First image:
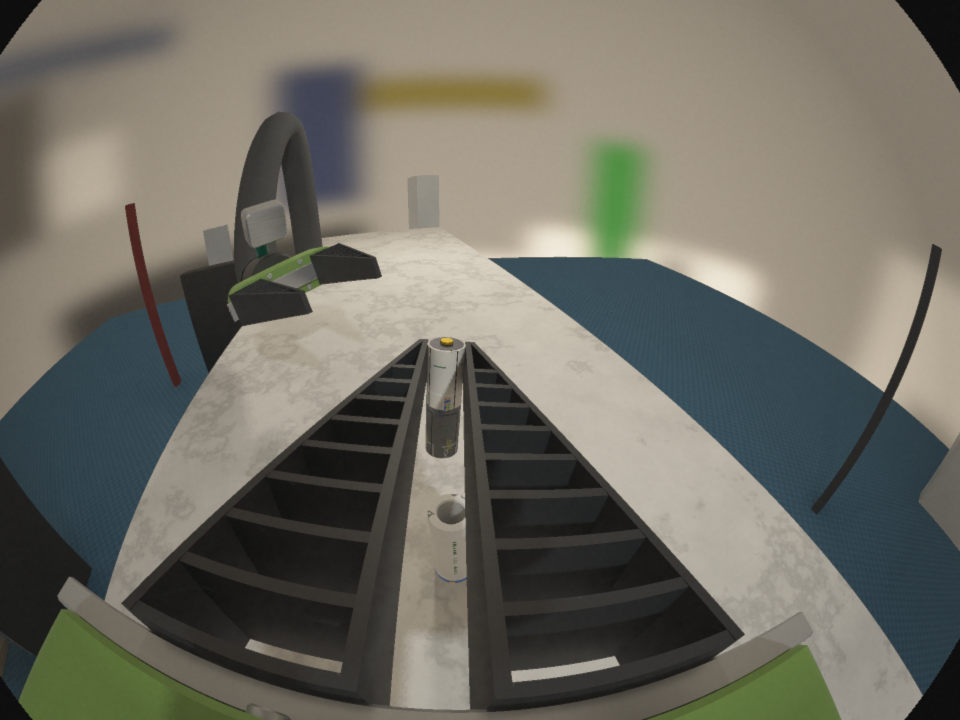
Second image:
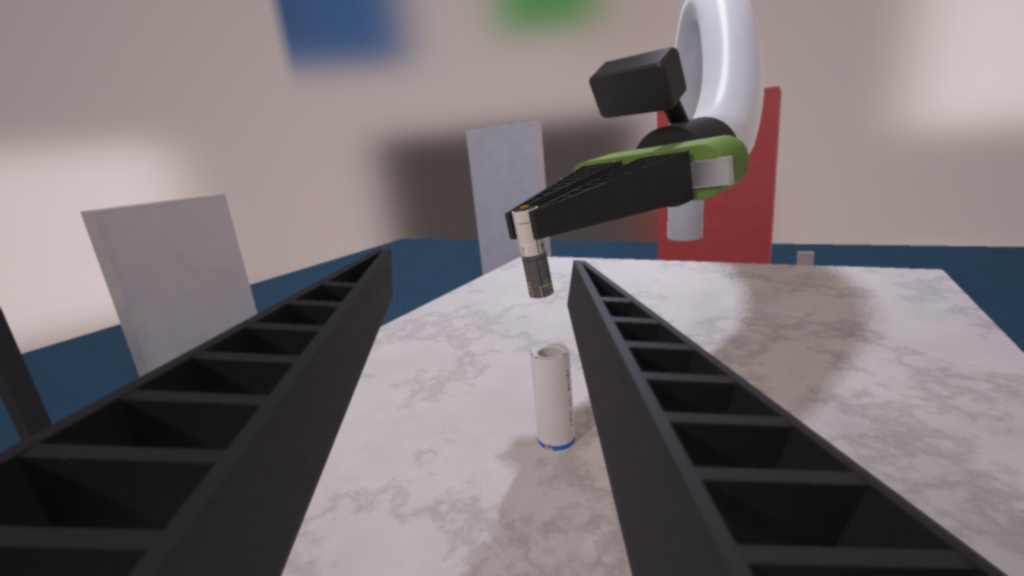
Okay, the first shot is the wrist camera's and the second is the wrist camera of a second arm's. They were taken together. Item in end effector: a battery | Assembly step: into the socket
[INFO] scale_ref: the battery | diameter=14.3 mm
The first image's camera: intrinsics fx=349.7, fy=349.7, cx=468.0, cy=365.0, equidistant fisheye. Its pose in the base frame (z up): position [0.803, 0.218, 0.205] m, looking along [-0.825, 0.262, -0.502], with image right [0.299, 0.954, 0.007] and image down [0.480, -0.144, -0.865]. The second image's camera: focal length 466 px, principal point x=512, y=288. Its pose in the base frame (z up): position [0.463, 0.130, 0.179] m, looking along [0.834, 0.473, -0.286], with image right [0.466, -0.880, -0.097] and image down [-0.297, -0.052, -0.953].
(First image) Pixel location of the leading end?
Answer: x=441, y=448

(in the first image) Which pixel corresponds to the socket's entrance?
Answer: x=451, y=511

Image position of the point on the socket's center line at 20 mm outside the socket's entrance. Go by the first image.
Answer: x=450, y=487

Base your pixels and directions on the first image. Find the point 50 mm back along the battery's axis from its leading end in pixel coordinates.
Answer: x=446, y=343

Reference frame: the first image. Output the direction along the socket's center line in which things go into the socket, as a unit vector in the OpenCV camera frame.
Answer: [-0.01, 0.87, 0.50]

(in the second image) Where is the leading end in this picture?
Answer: x=541, y=294

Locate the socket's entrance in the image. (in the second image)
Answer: x=549, y=351

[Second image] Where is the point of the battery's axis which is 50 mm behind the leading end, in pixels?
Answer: x=524, y=208

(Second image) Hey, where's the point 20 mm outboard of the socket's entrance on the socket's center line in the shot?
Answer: x=547, y=320

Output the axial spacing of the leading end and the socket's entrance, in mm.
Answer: 39 mm

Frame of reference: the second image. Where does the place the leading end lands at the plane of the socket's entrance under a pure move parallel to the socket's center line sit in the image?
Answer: x=546, y=356

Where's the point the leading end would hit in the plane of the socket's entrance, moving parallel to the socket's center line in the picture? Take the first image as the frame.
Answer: x=444, y=502

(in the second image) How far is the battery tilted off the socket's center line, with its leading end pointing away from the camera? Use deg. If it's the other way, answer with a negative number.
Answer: 1

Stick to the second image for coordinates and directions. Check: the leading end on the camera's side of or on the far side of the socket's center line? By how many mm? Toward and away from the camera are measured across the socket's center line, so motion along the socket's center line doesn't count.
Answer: Camera's side, 7 mm

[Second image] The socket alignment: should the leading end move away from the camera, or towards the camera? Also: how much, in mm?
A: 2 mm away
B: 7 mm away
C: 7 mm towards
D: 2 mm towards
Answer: B

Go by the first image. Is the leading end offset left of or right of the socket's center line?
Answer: Left

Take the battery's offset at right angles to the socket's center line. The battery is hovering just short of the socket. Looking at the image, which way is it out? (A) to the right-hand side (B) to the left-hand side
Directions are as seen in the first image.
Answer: B

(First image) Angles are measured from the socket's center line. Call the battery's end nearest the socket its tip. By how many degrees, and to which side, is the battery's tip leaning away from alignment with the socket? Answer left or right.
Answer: 4 degrees, left
